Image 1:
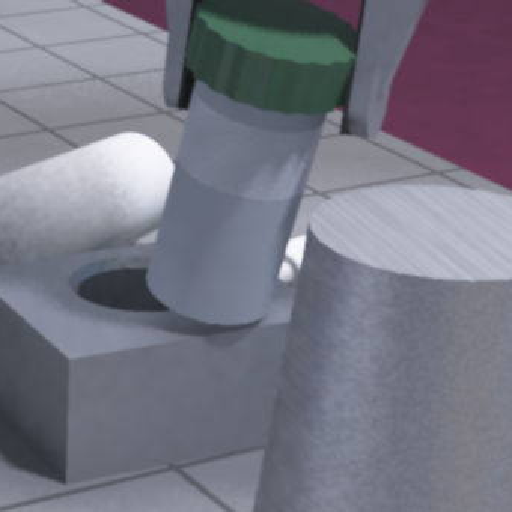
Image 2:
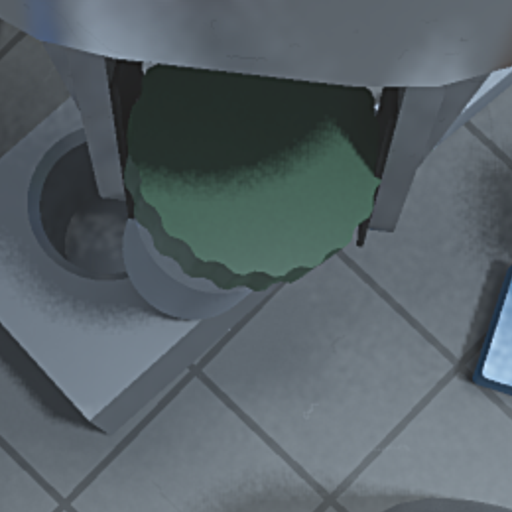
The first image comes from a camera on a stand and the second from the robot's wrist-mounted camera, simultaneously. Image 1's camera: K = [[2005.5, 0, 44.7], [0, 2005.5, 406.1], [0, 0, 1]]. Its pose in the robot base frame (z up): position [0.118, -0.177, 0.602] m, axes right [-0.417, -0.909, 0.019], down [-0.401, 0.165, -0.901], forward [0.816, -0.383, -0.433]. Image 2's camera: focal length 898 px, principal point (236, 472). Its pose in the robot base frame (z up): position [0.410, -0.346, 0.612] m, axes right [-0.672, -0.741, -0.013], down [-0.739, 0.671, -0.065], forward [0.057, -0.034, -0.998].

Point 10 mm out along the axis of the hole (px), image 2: (99, 182)
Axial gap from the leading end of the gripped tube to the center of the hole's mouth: 4 mm

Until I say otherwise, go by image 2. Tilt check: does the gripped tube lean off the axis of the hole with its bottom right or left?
Left

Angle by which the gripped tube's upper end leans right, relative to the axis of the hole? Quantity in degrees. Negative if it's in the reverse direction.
+10

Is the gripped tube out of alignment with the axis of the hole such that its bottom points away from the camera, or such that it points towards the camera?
Away

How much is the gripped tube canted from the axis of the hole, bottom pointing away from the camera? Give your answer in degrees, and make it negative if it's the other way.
+8
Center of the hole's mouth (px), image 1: (142, 283)
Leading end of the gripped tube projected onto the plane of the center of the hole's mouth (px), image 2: (192, 258)
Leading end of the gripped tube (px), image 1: (207, 293)
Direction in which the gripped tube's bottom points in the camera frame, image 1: [-0.19, 0.81, 0.55]
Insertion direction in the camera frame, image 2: [0.01, 0.06, 1.00]
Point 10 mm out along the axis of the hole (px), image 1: (143, 240)
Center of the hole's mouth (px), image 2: (107, 201)
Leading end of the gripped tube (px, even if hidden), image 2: (191, 251)
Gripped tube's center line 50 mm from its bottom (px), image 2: (242, 172)
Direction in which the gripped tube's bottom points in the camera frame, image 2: [-0.19, -0.02, 0.98]

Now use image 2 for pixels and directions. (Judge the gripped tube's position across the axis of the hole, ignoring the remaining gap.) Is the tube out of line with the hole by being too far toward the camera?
Yes
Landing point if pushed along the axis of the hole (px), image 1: (206, 313)

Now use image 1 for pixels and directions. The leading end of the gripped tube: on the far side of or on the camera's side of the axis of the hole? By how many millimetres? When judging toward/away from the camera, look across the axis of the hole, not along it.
Camera's side, 15 mm

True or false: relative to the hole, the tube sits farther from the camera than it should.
False
